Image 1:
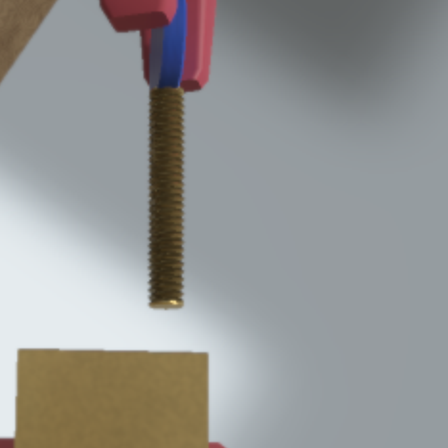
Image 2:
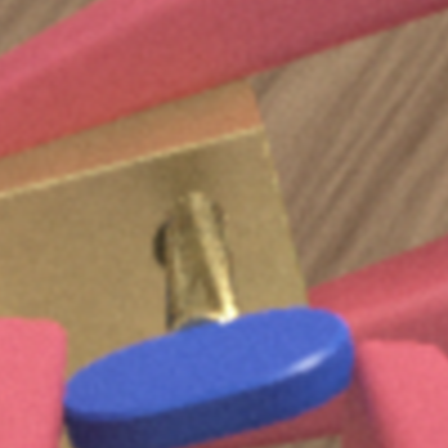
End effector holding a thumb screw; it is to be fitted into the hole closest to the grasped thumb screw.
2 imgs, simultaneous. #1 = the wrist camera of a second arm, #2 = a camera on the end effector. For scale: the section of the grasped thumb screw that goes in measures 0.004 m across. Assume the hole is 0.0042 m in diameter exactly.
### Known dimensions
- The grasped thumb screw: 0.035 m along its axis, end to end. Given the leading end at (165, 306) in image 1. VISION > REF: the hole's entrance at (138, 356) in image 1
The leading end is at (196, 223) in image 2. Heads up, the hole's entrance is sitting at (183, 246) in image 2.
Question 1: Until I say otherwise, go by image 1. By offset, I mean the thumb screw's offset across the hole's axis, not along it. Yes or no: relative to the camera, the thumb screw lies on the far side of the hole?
No

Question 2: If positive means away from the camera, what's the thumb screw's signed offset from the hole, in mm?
-1.1 mm

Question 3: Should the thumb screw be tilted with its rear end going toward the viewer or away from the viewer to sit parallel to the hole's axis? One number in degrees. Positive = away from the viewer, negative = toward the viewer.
-1.3
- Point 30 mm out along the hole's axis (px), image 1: (141, 88)
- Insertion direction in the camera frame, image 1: [-0.02, 0.99, -0.14]
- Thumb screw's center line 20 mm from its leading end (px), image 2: (202, 322)
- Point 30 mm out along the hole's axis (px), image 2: (203, 402)
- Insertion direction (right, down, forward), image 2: [0.02, -0.19, 0.98]
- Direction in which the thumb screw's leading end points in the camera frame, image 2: [0.05, -0.20, 0.98]
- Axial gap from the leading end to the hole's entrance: 5.3 mm
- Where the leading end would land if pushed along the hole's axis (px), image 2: (192, 202)
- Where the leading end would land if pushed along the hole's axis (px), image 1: (165, 356)

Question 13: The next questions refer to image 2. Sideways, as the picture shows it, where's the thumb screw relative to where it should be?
Too far right

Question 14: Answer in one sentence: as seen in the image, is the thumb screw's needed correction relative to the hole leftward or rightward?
Its needed correction is leftward.

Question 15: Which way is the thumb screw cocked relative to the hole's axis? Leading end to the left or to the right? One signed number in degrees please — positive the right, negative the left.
1.3

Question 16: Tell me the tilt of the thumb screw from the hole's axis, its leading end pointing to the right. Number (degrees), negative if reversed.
1.3
